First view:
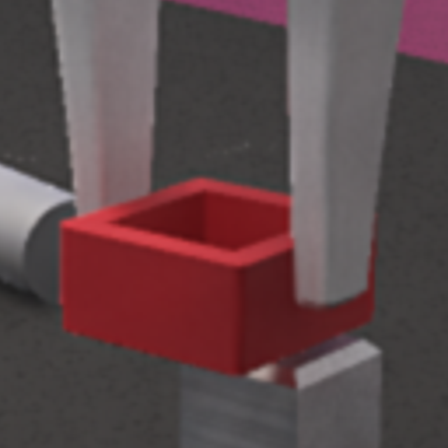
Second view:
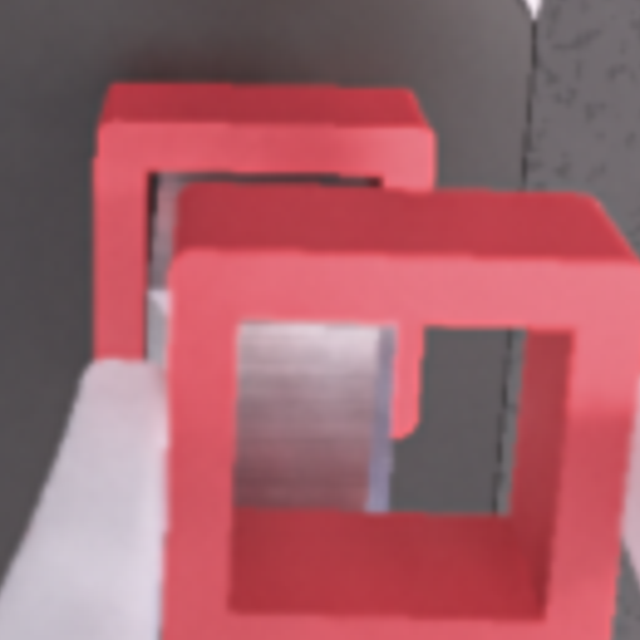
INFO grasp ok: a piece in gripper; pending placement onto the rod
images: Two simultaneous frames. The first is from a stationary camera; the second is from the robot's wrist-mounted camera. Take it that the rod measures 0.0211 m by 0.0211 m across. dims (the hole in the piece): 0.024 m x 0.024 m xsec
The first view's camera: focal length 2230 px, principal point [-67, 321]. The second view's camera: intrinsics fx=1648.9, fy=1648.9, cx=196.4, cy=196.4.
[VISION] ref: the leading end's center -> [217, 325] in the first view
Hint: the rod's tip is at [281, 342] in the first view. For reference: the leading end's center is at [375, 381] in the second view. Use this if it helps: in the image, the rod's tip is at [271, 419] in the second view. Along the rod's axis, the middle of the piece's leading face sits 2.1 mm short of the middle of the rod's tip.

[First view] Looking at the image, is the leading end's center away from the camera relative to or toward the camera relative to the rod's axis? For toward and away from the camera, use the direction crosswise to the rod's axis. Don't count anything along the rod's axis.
away
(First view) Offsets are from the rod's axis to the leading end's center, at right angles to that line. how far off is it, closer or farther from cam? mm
farther, 1.2 mm
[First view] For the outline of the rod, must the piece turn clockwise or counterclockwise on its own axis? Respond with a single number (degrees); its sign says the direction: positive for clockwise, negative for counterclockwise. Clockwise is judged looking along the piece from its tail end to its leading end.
0
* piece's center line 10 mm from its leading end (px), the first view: [218, 260]
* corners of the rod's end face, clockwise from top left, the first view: [200, 345], [269, 316], [363, 339], [295, 369]
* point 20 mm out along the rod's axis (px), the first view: [284, 212]
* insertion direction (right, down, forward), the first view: [0.03, 0.95, 0.31]
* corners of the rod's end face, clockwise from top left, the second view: [171, 322], [378, 327], [367, 511], [168, 507]
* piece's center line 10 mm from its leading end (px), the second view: [387, 436]
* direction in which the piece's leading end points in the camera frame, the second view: [0.01, -0.31, 0.95]
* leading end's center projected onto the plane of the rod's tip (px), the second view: [373, 371]
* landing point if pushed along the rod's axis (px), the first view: [217, 338]
